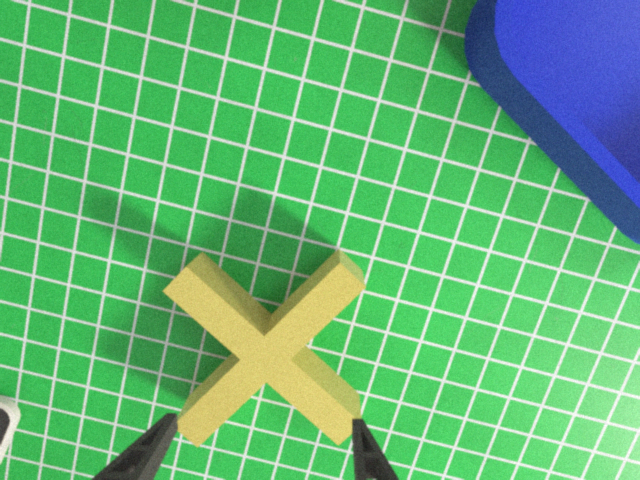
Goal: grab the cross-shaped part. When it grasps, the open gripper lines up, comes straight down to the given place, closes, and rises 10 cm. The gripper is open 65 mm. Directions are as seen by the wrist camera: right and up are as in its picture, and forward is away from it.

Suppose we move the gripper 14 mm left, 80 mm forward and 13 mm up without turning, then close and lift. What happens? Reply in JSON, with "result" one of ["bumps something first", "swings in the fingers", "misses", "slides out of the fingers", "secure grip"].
{"result": "secure grip"}

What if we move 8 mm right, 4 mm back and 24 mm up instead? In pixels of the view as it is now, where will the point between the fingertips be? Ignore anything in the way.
[286, 361]

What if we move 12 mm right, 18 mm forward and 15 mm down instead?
[297, 443]

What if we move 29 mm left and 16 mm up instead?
[187, 381]

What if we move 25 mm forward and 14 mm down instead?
[271, 434]
